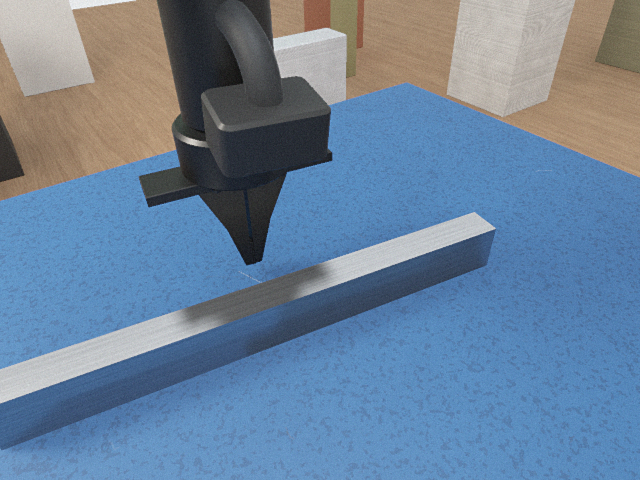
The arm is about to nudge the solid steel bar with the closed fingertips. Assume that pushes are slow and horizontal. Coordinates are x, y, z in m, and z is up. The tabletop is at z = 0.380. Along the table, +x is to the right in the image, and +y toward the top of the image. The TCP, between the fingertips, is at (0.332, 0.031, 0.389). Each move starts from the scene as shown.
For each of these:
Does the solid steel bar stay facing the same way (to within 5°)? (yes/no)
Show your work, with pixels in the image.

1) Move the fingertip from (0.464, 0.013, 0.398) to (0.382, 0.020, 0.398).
Center of mass: (278, 311)
Path: (476, 264) to (333, 259)
Looking along the push, its line passes 0.039 m right of the center of mass.
Pushing on the right turns it counterclockwise.
Answer: no

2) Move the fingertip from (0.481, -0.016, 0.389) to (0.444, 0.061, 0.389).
Center of mass: (278, 311)
Path: (519, 313) to (425, 228)
Looking along the push, its line passes 0.117 m right of the center of mass.
Pushing on the right turns it counterclockwise.
Answer: no
